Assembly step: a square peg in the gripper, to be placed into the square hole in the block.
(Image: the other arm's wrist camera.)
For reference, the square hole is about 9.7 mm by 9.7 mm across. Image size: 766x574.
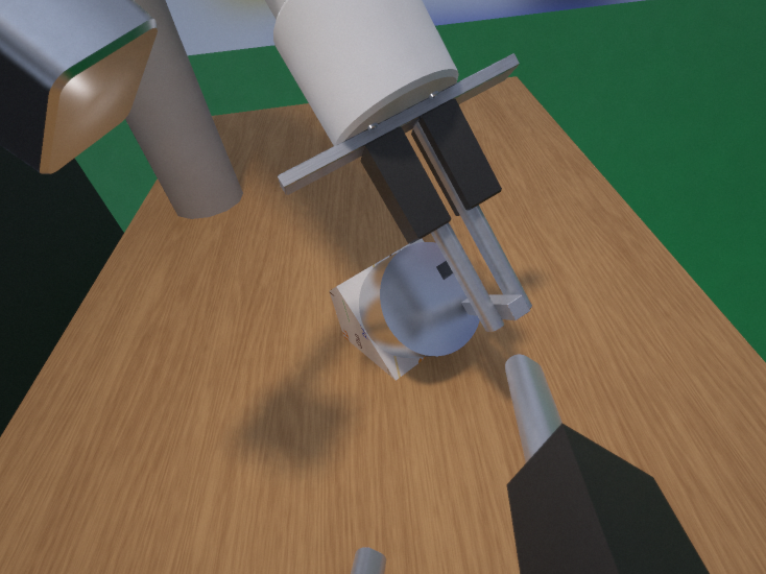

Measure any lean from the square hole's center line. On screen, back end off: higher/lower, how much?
Lower, 5°

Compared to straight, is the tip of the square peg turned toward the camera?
No

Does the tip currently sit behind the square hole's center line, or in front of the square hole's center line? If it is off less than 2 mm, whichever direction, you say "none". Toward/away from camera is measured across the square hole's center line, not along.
Behind

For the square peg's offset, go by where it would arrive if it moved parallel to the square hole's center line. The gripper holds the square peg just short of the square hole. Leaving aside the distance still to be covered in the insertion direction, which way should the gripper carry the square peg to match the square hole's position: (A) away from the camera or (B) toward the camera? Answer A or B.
B

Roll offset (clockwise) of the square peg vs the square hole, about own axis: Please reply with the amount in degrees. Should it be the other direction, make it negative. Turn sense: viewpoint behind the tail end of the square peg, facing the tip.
0

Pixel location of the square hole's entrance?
(445,270)

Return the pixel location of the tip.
(470,304)

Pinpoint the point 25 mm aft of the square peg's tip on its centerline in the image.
(484,305)

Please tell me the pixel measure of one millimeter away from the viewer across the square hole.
1.3

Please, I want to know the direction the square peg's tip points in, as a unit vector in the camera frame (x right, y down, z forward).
[-0.28, -0.07, 0.96]

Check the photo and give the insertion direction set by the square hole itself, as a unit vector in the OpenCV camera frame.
[-0.49, 0.09, 0.87]

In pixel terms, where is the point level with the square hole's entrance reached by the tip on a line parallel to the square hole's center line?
(467,305)
